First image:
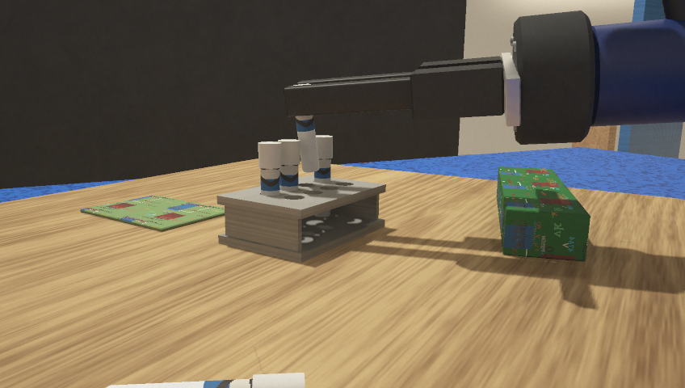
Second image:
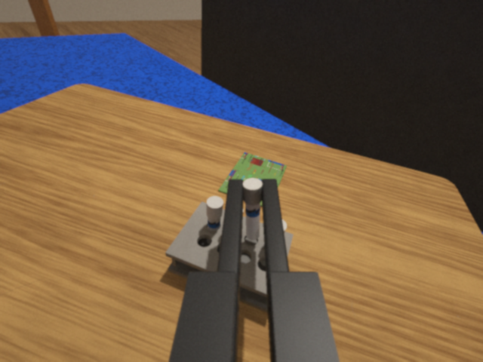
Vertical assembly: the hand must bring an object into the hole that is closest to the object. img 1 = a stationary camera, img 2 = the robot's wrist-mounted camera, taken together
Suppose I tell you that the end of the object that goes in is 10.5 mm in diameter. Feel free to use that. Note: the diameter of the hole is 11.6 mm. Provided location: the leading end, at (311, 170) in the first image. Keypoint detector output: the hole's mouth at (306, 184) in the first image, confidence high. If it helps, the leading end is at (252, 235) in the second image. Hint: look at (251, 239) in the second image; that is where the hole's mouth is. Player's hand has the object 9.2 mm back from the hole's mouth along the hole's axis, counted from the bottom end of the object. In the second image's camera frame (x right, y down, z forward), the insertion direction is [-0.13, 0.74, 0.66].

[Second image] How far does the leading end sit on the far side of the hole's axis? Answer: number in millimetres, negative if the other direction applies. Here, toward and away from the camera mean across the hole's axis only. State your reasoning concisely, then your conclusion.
The second image: leading end at (252, 235), hole at (251, 239)
The first image: leading end at (311, 170), hole at (306, 184)
Let g be the gap along the axis, d the offset away from the second image's camera, and s the offset to the right in the second image
s ≈ 0.6 mm
In the second image it looks 3.1 mm out along the axis: 0.59 g + 0.81 d = 3.1
In the first image it looks 8.9 mm out along the axis: 0.98 g + 0.09 d + 0.16 s = 8.9
Solving: g = 9.3 mm, d = -2.9 mm
Answer: -2.9
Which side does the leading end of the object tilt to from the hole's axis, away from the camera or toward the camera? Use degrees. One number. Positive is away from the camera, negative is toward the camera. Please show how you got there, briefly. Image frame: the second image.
If it were straight, the object would be seen about 37° from end-on
It's seen about 41° from end-on
Its top leans 41 - 37 = 4° away from the camera, so its leading end points toward the camera
Answer: -4
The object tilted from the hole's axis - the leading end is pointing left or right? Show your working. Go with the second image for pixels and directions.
Leading end at (252, 235)
50 mm back along its center line: (252, 184)
If it were straight, that would be at (263, 189)
The difference has a component of 12.1 px left
At about 1.54 px/mm, that's 12.1 / 1.54 = 7.9 mm
Its top leans asin(7.9 / 50) = 9° that way, so its leading end points right
Answer: Right
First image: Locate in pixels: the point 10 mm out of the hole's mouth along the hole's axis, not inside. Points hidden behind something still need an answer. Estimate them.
(306, 168)
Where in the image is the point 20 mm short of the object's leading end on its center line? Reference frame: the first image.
(307, 137)
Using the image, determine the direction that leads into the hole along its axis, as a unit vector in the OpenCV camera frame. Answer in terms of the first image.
[-0.01, 0.98, 0.20]
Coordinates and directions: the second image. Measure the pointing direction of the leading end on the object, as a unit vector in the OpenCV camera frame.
[0.02, 0.80, 0.60]
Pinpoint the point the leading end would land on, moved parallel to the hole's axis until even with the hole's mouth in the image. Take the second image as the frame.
(251, 242)
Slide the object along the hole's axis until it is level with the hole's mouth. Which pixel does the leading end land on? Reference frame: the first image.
(311, 185)
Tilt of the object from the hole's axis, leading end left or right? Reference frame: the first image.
Right
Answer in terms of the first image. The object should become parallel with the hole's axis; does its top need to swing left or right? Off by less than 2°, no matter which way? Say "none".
Right
